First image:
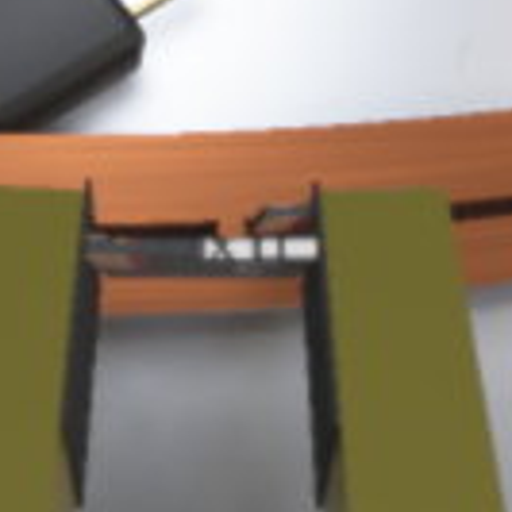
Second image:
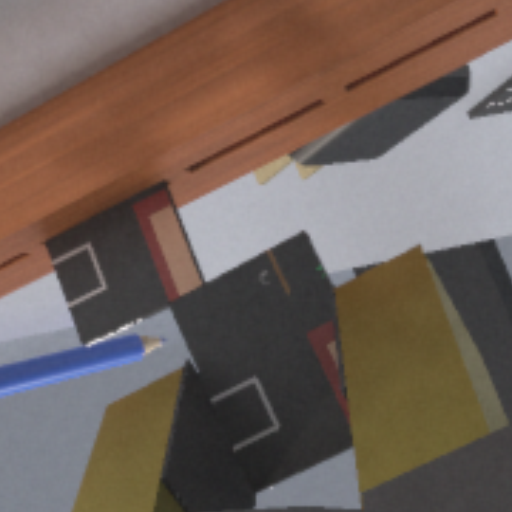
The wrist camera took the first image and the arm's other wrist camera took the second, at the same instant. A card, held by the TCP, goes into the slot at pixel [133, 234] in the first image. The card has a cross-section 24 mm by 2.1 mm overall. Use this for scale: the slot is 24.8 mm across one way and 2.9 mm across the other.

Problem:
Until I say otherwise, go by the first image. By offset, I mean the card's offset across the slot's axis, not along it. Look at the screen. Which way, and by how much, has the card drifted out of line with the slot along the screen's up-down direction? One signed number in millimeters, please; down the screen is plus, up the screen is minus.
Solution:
+7.3 mm
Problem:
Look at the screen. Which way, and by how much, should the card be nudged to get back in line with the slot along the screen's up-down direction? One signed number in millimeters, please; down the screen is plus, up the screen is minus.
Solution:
-7.3 mm
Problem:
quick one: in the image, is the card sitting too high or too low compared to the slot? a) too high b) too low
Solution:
b
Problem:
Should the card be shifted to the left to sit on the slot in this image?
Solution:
Yes
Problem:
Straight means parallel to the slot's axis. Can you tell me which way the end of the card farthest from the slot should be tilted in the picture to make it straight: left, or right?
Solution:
Right
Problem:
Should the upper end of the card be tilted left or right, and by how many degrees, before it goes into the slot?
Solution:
Right, 4 degrees
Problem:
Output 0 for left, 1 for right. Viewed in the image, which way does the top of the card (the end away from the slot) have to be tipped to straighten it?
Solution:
1
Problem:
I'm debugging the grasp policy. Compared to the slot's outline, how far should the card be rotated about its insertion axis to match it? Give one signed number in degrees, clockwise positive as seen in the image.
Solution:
-3°
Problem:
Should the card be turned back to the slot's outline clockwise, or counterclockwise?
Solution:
counterclockwise
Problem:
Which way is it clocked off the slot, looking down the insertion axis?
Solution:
Clockwise
